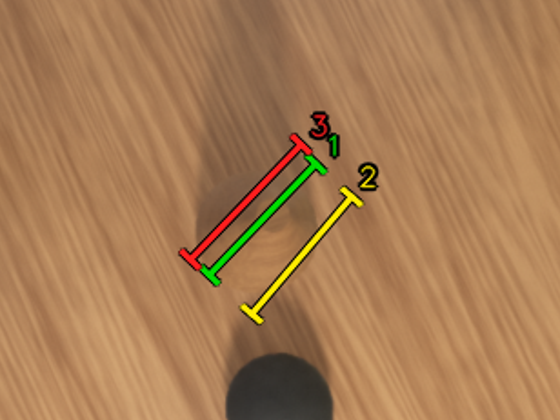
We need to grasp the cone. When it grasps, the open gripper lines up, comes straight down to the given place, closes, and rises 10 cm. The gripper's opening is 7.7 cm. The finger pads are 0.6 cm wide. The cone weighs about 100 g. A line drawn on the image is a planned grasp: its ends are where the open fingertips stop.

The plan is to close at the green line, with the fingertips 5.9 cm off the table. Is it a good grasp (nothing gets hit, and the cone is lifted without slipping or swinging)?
Yes
